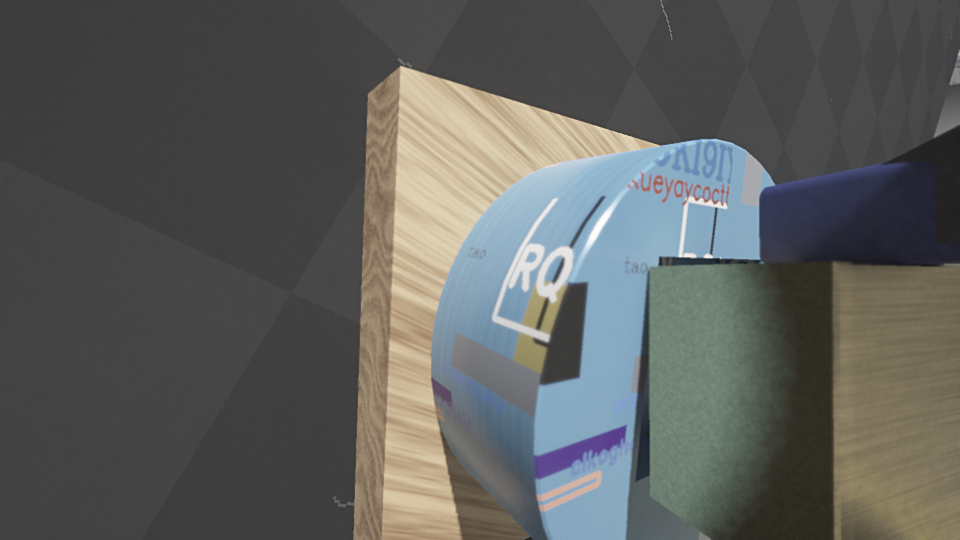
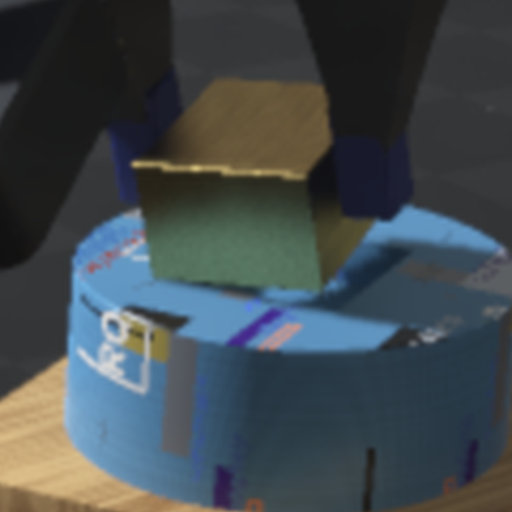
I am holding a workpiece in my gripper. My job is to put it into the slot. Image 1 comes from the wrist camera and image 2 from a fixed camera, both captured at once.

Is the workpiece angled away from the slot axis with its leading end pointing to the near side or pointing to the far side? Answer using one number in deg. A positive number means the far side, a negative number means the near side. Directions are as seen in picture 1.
+15

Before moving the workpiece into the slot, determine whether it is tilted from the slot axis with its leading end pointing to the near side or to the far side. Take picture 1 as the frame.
Far side

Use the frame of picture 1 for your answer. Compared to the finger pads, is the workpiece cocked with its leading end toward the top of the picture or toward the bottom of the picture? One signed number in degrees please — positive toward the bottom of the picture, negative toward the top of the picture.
0

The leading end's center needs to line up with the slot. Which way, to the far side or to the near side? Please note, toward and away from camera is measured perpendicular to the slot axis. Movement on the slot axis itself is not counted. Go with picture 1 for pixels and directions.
Far side

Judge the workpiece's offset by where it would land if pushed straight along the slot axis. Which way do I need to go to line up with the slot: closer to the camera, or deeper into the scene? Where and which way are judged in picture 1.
Deeper into the scene.
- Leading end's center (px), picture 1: (729, 371)
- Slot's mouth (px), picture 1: (706, 358)
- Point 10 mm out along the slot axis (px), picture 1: (773, 377)
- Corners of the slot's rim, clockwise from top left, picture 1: (659, 256), (762, 259), (740, 430), (634, 482)
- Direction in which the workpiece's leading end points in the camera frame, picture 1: [-0.35, 0.01, 0.94]
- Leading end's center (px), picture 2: (276, 238)
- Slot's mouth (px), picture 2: (285, 261)
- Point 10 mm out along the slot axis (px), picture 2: (290, 208)
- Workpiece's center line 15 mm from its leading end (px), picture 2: (264, 162)
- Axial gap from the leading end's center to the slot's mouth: 5.7 mm
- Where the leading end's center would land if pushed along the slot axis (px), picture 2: (274, 269)
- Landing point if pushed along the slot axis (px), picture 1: (693, 360)

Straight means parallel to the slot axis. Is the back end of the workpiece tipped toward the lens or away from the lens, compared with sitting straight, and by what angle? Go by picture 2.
Toward the lens, 9°

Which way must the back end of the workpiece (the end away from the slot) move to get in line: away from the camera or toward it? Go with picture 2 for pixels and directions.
Away from the camera
